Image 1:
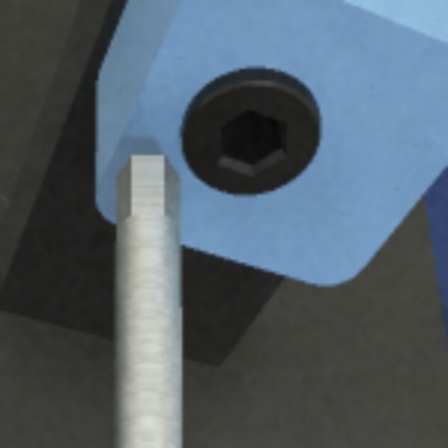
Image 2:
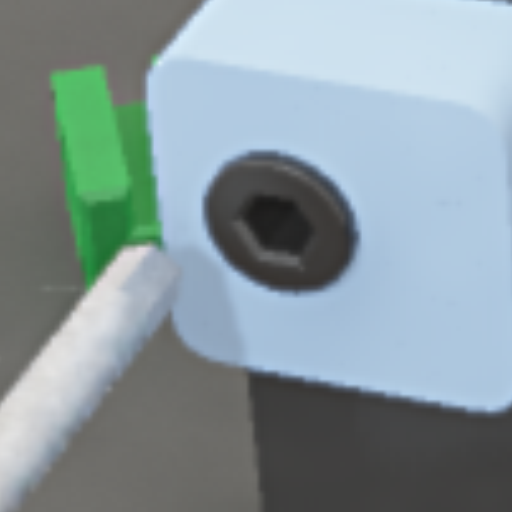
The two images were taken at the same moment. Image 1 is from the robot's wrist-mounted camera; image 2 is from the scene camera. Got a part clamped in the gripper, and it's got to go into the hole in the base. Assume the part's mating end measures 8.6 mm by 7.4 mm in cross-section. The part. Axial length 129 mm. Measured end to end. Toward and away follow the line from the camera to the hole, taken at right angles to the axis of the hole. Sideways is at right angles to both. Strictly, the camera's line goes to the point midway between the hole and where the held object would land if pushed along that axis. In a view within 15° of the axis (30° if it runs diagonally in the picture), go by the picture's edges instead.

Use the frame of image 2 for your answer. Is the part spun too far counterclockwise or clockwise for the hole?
Counterclockwise
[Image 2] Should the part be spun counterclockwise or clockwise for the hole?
Clockwise
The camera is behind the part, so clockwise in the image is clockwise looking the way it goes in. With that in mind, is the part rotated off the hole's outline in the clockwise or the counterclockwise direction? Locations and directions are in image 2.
It's rotated off in the counterclockwise direction.
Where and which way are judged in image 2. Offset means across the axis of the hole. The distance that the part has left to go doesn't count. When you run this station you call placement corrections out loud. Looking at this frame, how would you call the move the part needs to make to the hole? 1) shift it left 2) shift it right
2
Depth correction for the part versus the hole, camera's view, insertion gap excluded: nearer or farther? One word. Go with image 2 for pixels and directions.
nearer
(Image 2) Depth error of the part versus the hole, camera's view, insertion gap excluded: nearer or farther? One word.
farther
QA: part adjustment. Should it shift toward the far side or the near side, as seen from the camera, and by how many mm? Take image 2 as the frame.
Near side, 11 mm
